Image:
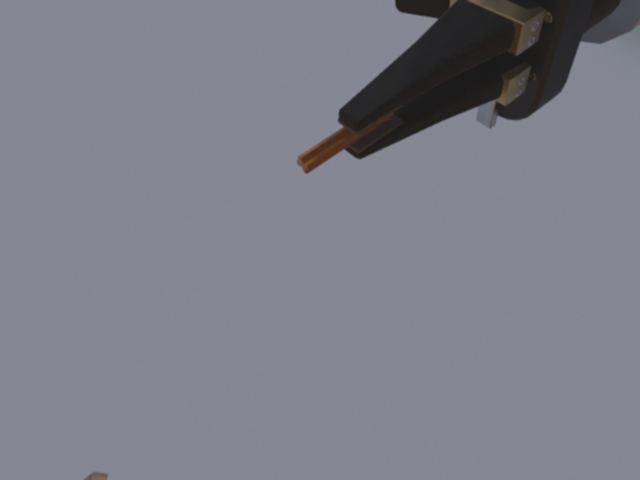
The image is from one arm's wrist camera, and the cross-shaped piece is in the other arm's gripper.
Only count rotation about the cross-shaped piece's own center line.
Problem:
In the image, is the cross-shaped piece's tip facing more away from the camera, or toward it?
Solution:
Toward
